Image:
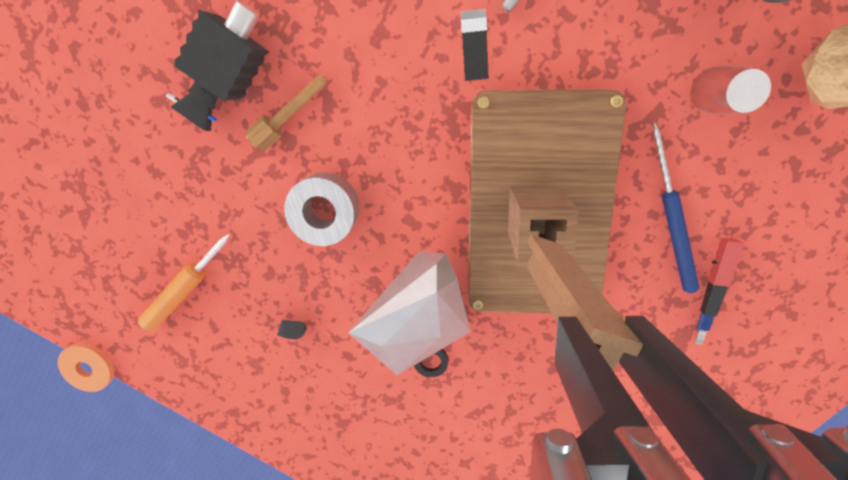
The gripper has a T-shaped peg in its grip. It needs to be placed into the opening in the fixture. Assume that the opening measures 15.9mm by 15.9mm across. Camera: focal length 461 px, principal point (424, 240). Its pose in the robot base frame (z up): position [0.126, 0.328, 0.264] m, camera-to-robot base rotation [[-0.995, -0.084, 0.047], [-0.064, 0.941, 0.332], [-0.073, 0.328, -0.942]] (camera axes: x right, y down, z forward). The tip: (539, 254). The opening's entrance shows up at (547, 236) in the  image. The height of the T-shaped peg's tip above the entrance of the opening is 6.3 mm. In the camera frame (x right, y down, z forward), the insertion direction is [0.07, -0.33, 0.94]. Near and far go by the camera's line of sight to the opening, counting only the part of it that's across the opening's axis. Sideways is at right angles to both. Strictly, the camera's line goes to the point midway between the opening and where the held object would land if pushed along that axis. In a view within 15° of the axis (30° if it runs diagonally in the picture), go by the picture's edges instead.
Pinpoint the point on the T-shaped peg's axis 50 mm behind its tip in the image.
(571, 303)
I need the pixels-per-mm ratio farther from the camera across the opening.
2.1
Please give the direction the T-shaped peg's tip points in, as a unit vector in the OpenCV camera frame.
[0.02, -0.31, 0.95]
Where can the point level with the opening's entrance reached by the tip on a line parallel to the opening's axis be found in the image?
(537, 249)
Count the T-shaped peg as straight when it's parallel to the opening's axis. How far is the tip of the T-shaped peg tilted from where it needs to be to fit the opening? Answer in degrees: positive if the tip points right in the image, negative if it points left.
-3°
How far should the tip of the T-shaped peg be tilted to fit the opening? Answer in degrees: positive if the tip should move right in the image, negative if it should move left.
+3°
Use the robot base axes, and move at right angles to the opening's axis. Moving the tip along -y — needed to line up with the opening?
yes
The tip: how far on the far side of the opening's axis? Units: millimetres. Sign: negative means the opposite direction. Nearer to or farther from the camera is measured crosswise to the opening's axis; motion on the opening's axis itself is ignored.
3
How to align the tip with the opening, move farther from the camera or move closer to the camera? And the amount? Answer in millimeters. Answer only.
closer, 3 mm
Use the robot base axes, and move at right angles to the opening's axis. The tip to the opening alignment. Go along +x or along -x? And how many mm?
-x, 4 mm
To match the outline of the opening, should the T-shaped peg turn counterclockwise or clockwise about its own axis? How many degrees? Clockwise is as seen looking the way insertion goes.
counterclockwise, 19°
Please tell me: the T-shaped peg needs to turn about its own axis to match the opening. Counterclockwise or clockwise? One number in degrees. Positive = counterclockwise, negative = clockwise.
19
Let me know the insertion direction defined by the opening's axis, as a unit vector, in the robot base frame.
[0.00, 0.00, -1.00]
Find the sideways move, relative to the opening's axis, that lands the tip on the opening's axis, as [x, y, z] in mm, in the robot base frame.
[-3.6, -6.3, 0.0]
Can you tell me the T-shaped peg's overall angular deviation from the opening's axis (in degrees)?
3°
